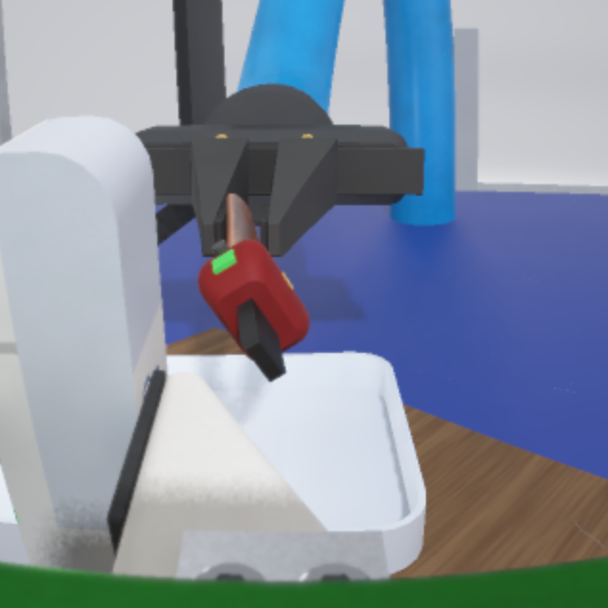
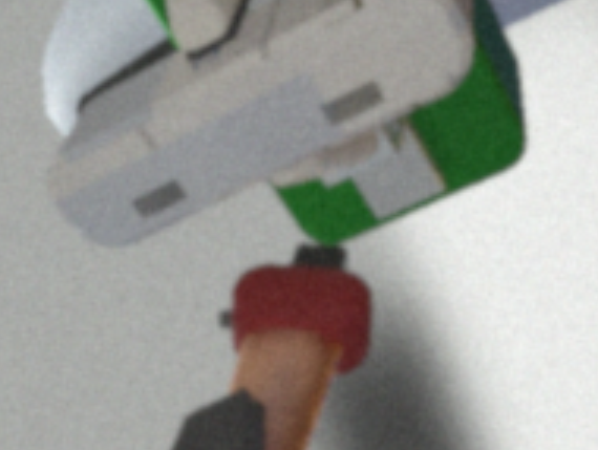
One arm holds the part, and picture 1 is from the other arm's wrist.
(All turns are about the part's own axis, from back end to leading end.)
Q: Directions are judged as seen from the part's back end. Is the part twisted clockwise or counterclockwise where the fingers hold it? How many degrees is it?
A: clockwise, 31 degrees

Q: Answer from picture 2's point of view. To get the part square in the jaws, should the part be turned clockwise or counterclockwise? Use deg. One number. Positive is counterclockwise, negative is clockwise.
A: 31

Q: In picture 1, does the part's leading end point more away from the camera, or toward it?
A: toward

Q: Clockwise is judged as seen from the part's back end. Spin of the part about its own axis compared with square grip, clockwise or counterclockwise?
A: clockwise
